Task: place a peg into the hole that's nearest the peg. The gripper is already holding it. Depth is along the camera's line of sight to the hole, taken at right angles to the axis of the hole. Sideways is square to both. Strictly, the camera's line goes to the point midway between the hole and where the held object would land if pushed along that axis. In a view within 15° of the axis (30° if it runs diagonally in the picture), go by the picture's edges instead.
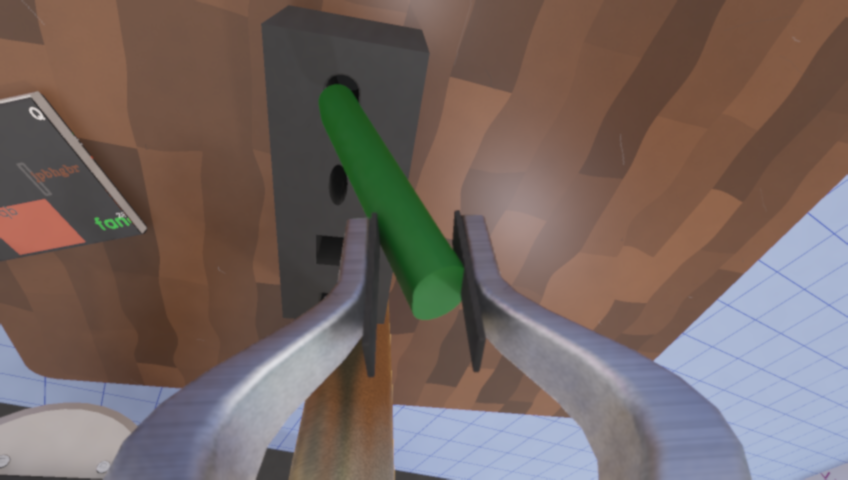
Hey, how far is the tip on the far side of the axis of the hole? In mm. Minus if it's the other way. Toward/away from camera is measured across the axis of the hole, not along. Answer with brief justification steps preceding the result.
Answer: Tip at (337, 109), hole at (341, 99)
Gap along the axis ≈ 13.9 mm
Pushed straight in, it lands at (342, 94)
Its miss has a component of 4.9 px closer to the camera
Scale that way ≈ 3.01 px/mm
Offset = 4.9 / 3.01 = 1.6 mm
Final answer: -1.6
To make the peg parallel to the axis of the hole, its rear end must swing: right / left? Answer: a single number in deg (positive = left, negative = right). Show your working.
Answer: Tip at (337, 109)
50 mm back along its center line: (396, 216)
If it were straight, that would be at (309, 199)
The difference has a component of 89.1 px right
At about 4.94 px/mm, that's 89.1 / 4.94 = 18.0 mm
Its rear end leans asin(18.0 / 50) = 21° that way, so its tip points left
Final answer: +21
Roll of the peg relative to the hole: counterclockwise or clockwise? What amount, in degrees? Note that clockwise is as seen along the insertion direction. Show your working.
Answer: Across its tip, its midline runs from (319, 112) to (355, 106)
Matched to the hole, that would run from (319, 109) to (355, 109)
So it's rolled about 10° counterclockwise
Final answer: 10 degrees counterclockwise
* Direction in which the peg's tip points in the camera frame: [-0.39, -0.67, 0.63]
